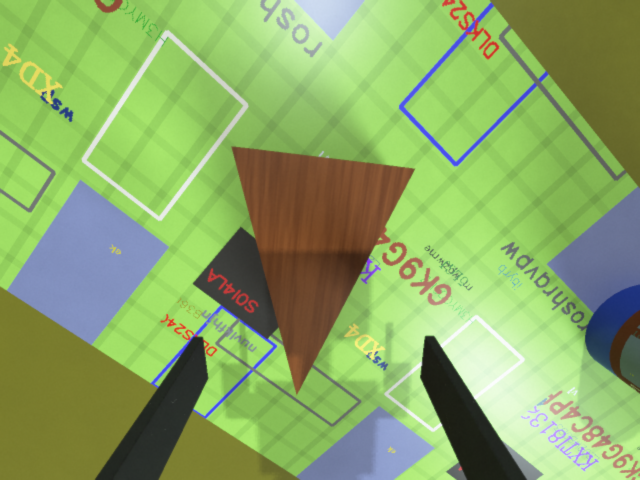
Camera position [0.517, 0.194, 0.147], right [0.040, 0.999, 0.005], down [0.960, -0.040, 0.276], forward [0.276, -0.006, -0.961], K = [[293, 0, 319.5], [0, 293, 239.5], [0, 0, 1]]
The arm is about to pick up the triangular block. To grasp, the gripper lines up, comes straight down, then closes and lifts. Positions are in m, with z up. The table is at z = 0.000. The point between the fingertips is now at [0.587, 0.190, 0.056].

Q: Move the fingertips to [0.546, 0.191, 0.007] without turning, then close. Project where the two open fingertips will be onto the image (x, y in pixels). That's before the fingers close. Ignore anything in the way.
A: [234, 218] and [394, 217]

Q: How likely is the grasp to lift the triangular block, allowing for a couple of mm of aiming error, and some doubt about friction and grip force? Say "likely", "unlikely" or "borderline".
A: likely

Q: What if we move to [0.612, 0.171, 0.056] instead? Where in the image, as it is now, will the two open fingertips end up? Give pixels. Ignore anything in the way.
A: [168, 413] and [369, 412]

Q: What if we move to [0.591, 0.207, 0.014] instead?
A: [272, 307] and [426, 306]

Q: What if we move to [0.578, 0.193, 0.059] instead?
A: [209, 338] and [434, 338]

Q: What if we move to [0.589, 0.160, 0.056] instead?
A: [126, 363] and [339, 362]

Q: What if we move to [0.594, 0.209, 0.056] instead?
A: [260, 370] and [471, 369]
